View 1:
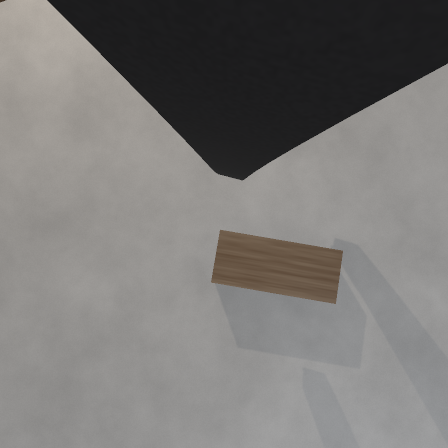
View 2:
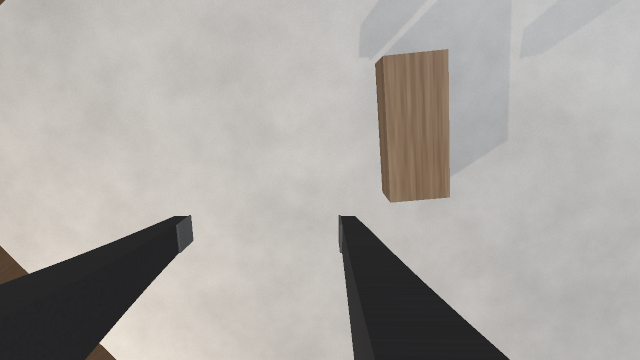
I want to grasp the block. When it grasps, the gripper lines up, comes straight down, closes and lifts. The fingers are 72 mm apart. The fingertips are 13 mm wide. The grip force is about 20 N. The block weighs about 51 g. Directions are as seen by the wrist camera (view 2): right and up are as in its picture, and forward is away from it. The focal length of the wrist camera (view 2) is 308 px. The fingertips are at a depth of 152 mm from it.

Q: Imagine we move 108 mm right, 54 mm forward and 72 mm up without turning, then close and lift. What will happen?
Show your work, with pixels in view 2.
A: Open fingertips: [386, 107] and [495, 106]
Their height above the table: -1 mm
Way in: a finger hits the block at [394, 117].
Answer: A finger hits the block on the way in.

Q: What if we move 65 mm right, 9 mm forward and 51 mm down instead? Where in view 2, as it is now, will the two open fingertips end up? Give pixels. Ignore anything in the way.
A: [323, 323] and [461, 323]

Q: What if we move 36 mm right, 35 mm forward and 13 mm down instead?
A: [276, 239] and [394, 239]

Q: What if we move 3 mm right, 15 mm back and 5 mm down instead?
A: [185, 243] and [347, 243]
